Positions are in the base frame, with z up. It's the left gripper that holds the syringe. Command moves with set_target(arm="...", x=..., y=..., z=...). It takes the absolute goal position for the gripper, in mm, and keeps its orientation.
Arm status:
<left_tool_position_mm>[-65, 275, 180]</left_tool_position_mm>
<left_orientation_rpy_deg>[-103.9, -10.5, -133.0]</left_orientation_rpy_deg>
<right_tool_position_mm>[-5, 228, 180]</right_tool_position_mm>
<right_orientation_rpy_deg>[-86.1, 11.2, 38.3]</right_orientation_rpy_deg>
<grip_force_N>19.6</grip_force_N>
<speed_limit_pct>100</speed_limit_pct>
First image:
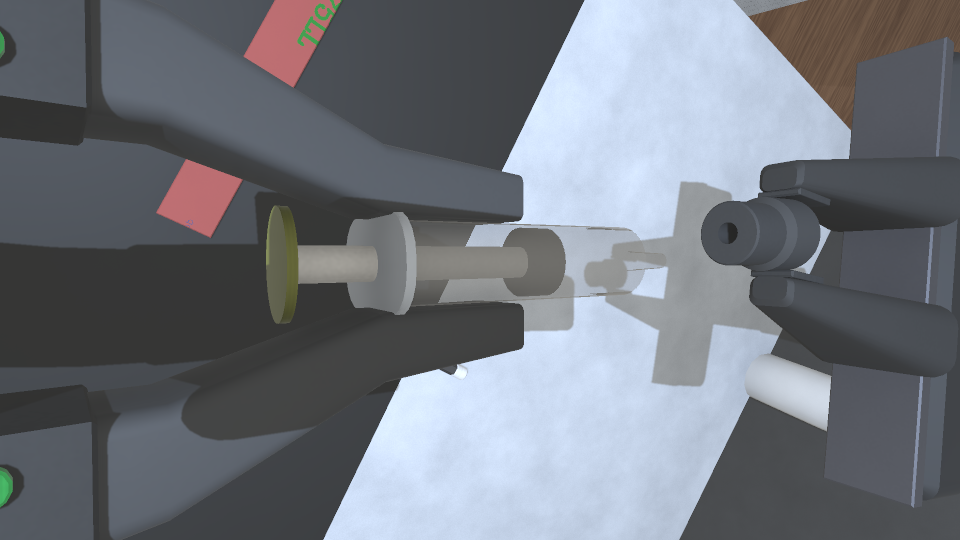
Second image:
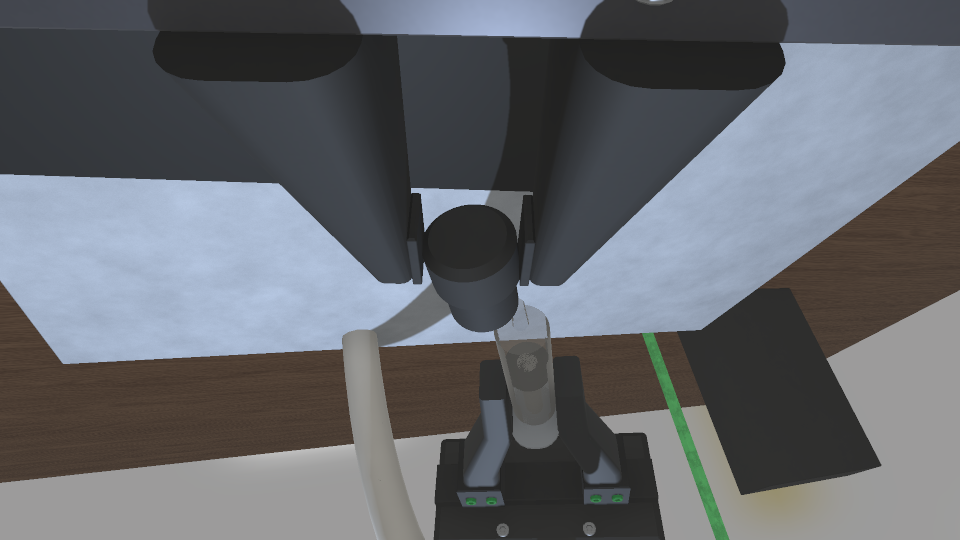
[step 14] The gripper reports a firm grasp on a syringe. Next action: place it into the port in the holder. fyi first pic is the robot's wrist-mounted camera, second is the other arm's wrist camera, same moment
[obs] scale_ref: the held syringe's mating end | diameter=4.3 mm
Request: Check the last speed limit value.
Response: 100%

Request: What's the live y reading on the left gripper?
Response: 275 mm
